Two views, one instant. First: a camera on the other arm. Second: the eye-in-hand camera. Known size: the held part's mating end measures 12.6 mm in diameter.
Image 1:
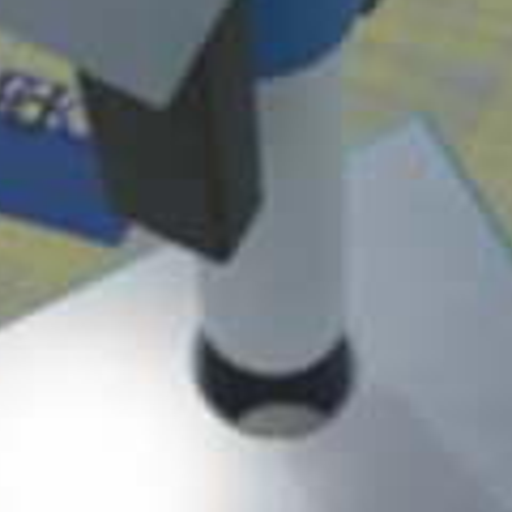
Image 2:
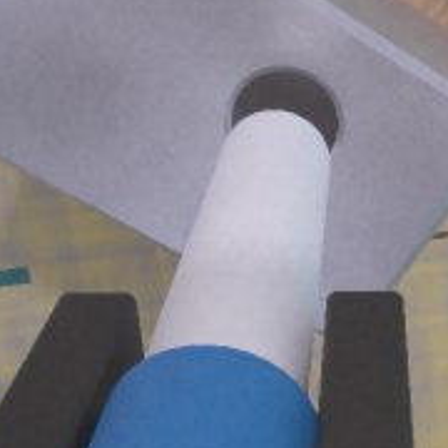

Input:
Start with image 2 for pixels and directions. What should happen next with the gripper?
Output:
It's lined up and straight, so slide it straight in.

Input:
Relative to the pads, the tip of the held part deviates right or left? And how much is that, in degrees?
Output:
0°
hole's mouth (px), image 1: [276, 359]
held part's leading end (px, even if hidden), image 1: [273, 308]
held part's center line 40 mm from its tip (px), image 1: [255, 83]
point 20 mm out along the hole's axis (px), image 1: [269, 270]
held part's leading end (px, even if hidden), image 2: [276, 159]
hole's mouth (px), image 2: [284, 125]
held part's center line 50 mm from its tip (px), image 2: [221, 401]
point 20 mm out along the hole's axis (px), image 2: [271, 184]
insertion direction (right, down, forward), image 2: [0.00, -0.50, 0.87]
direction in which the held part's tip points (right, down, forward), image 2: [0.01, -0.50, 0.87]
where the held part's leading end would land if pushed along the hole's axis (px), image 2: [284, 126]
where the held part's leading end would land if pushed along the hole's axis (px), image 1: [277, 360]
